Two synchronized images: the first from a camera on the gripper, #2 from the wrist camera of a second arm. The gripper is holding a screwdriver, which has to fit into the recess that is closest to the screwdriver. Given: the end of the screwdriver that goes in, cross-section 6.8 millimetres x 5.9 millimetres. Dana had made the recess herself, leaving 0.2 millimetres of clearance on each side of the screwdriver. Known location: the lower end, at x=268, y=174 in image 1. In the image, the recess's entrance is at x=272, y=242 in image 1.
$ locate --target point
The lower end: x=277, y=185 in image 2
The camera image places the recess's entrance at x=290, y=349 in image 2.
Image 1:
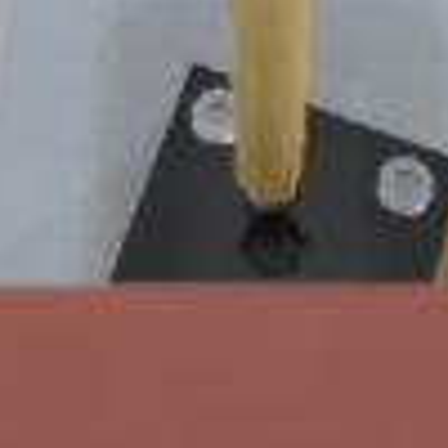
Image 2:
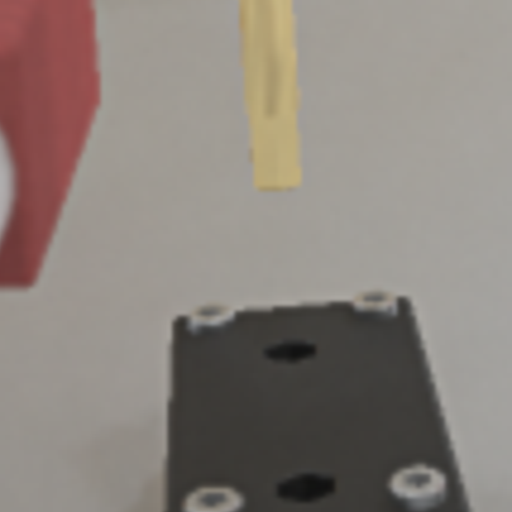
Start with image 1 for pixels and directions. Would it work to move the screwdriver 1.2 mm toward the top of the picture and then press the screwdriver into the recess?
No. That move goes the wrong way. Swing the screwdriver's top 4° toward the bottom of the picture, pivoting on its lower end. Shift the screwdriver 1.2 mm toward the bottom of the picture. Then push it straight in.
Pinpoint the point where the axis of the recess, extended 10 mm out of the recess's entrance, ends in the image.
x=271, y=218
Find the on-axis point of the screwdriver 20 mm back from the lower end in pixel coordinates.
x=268, y=100
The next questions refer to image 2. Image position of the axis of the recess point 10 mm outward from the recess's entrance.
x=286, y=278
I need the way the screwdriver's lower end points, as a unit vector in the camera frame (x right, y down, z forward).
[0.05, 0.99, 0.13]
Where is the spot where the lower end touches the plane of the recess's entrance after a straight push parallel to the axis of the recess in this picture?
x=287, y=346
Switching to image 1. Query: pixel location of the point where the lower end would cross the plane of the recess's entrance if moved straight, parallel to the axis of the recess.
x=272, y=231
